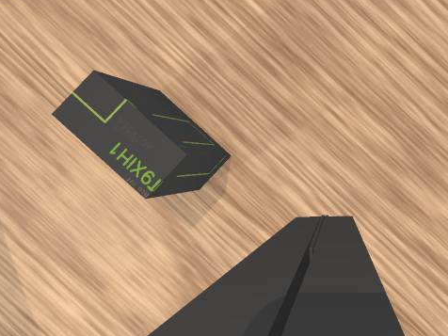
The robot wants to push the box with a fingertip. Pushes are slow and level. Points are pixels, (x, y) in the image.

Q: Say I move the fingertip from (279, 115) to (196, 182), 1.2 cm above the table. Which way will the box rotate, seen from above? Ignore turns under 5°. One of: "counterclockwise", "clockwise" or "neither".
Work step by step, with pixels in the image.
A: In the image, it goes mostly left.
The center of mass is at (153, 137). Projected to the push's height, it's at (172, 139).
The push's line passes below the center of mass.
Pushing left, below the center of mass, turns it clockwise.
Answer: clockwise
